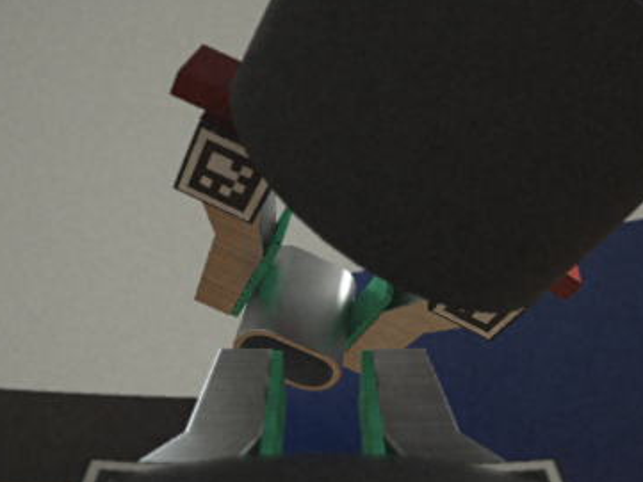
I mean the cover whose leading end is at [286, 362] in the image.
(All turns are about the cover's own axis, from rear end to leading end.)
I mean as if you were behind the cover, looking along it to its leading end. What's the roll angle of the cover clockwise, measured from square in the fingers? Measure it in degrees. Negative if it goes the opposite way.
+0.3
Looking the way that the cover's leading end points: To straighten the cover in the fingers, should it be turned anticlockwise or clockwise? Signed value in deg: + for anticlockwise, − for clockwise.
+0.3
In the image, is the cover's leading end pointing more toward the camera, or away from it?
toward
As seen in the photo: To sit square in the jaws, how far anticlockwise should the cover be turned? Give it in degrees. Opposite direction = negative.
-0.3
